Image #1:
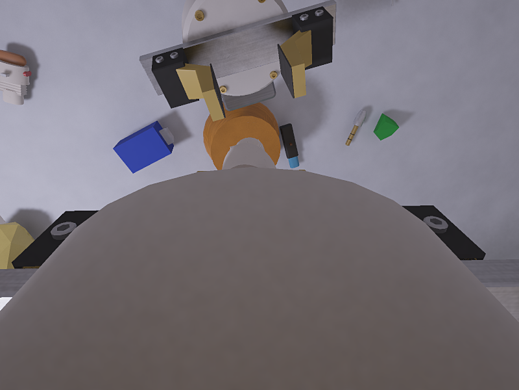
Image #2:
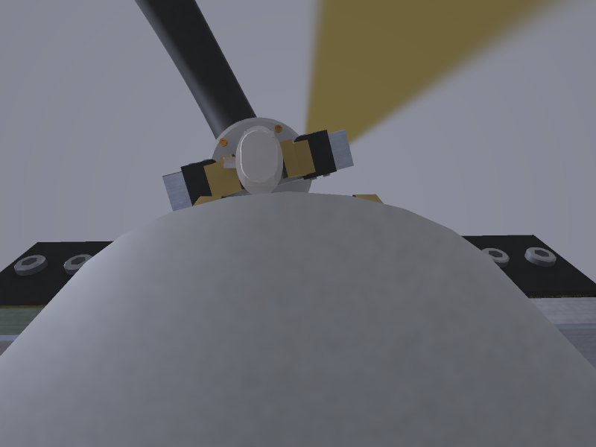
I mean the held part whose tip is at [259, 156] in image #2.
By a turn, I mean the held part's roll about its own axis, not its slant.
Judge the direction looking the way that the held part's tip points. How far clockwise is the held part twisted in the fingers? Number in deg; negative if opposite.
-14
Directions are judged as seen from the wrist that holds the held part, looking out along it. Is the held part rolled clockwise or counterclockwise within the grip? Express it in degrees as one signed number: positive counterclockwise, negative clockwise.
14
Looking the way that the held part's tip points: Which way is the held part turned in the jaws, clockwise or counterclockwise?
counterclockwise
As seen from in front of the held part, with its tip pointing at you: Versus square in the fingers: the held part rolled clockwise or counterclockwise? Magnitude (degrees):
clockwise, 14°
